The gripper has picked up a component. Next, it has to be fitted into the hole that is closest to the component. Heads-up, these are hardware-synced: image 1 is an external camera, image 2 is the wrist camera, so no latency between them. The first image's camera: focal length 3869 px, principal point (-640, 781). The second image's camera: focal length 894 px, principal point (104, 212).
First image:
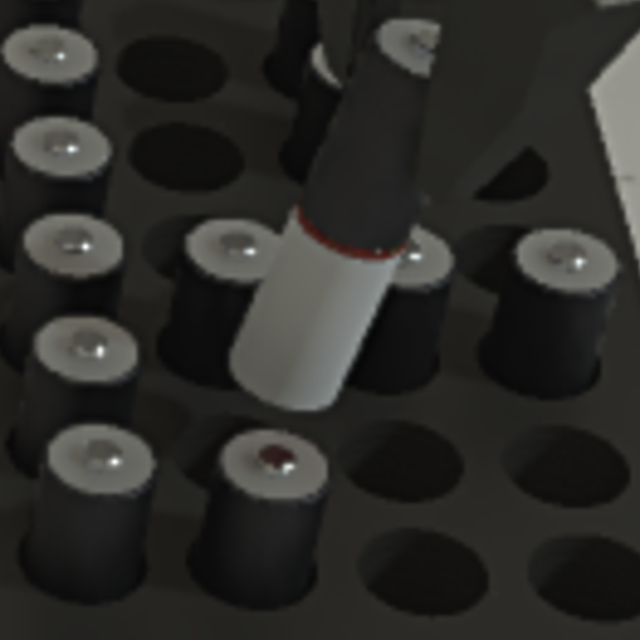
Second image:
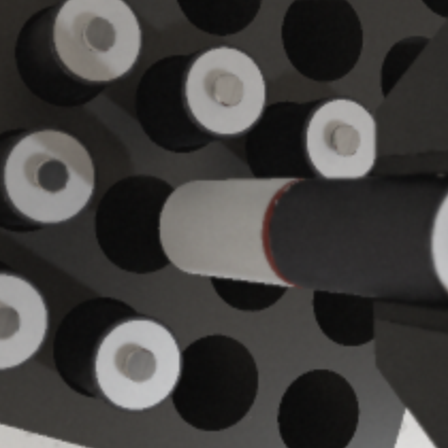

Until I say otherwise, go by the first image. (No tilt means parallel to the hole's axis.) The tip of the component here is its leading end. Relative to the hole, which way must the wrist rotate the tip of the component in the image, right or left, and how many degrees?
Right, 10 degrees
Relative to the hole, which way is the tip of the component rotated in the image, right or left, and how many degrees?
Left, 10 degrees
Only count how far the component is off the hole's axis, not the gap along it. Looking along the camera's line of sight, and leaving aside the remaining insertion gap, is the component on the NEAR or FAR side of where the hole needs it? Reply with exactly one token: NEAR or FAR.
FAR
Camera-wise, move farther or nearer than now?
Nearer
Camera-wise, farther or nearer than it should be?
Farther
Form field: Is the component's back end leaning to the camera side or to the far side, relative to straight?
The back end leans 5° to the far side.
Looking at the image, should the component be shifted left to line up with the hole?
Yes
